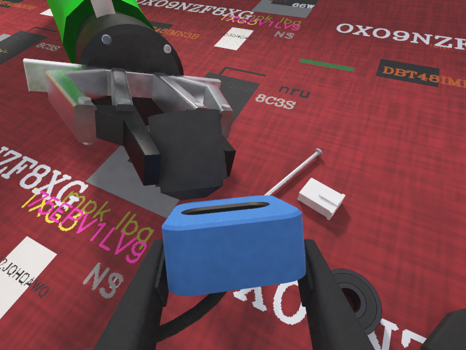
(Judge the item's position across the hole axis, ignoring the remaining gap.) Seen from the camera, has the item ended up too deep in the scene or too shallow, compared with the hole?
Too deep

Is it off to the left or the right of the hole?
left

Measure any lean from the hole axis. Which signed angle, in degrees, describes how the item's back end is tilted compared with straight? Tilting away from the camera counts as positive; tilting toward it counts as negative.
+5°
